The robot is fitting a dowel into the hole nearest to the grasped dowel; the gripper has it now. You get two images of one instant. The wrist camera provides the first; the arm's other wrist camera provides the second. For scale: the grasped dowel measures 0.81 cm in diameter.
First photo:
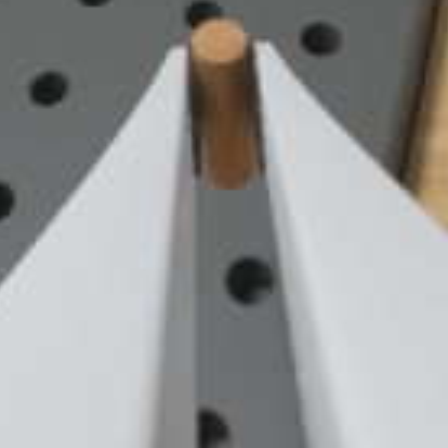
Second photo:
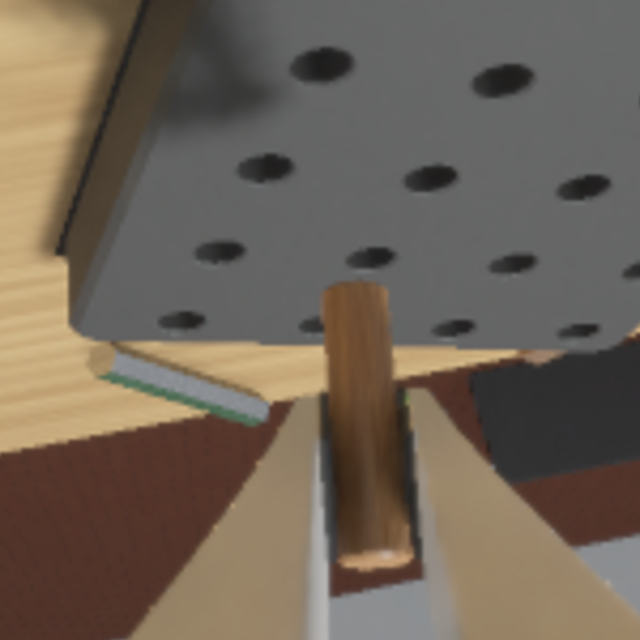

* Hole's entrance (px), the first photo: (249, 279)
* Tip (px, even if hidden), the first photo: (229, 168)
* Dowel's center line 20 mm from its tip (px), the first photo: (223, 90)
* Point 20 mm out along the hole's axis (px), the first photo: (238, 226)
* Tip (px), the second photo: (354, 291)
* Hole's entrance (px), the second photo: (321, 68)
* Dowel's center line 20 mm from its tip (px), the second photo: (366, 455)
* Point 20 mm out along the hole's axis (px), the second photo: (341, 200)
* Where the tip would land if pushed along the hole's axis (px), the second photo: (322, 88)
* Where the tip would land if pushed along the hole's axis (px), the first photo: (247, 252)
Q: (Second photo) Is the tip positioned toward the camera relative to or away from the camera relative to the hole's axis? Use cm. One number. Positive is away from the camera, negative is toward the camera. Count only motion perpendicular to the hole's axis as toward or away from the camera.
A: 0.49
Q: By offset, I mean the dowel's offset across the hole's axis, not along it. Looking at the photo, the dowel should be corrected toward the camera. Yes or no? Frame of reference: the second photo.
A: Yes
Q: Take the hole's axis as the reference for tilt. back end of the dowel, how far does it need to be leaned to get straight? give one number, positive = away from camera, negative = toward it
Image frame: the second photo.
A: -5°
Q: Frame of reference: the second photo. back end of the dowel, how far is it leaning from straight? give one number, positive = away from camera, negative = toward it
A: +5°
